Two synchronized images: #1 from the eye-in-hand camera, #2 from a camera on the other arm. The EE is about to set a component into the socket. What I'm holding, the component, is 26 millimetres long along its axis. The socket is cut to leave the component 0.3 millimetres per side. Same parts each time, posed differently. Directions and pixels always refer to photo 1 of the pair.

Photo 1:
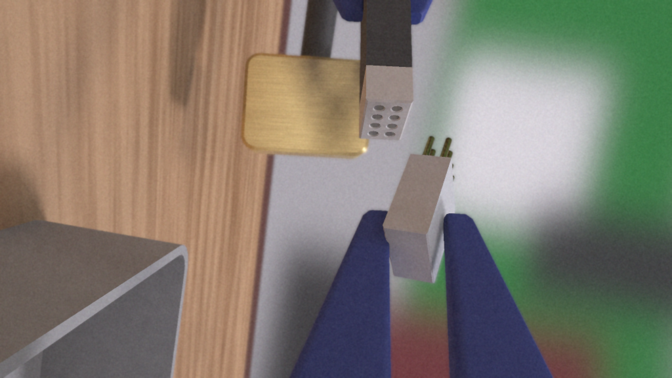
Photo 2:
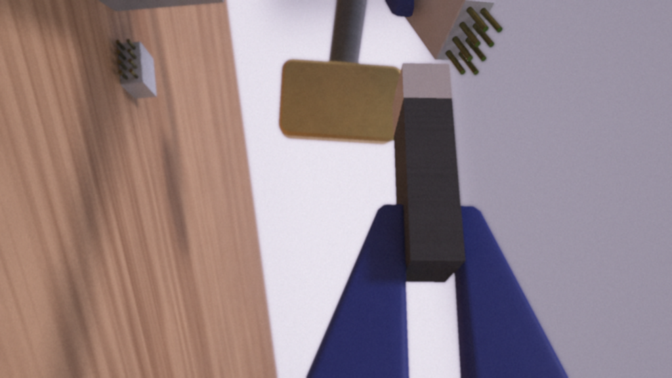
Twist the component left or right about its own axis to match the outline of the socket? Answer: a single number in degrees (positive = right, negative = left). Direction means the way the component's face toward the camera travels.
+18
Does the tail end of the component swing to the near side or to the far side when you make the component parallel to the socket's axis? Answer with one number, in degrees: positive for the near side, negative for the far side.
-20
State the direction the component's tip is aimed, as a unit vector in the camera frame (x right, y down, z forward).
[0.34, -0.72, 0.61]

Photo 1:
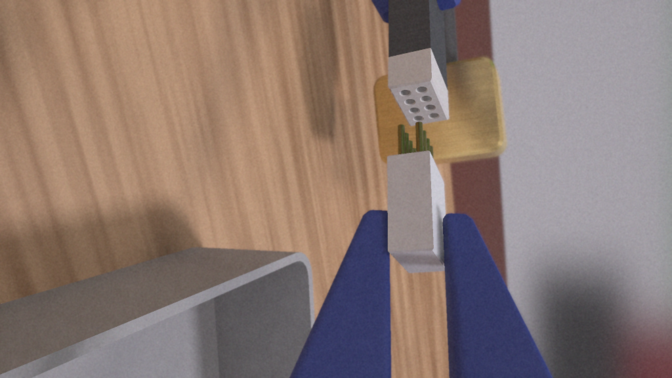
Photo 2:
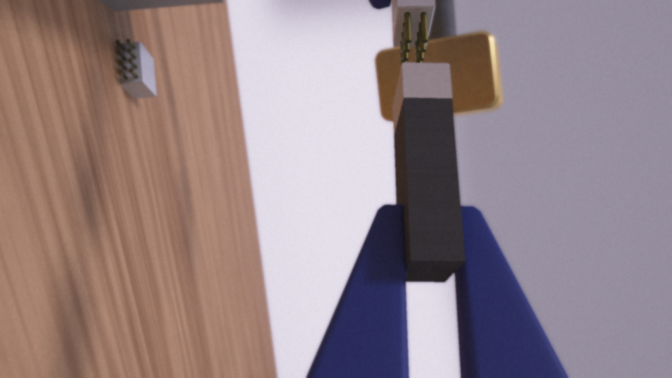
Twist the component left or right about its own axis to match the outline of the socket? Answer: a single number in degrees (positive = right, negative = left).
-3
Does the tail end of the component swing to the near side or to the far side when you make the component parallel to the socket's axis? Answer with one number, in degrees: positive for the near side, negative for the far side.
+3
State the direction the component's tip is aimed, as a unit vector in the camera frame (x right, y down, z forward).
[0.03, -0.92, 0.38]

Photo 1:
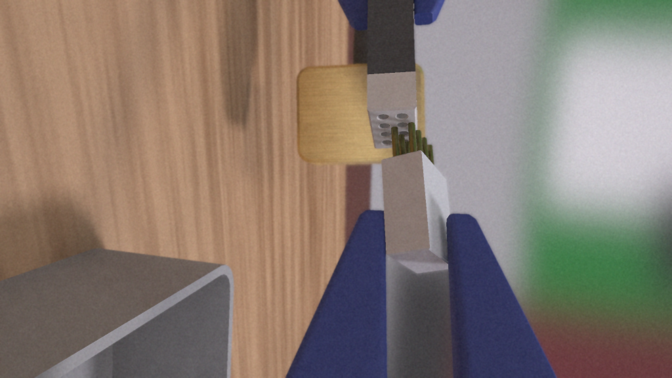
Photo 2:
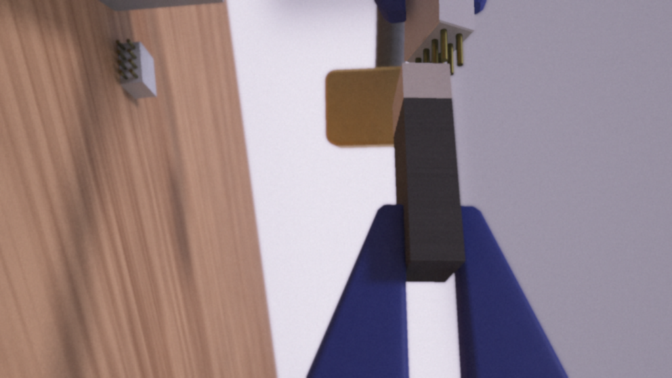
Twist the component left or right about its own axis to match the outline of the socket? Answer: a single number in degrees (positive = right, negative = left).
+19
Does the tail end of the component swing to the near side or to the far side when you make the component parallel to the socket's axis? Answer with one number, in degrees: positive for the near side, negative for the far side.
0
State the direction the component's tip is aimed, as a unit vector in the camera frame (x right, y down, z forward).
[-0.02, -0.92, 0.39]
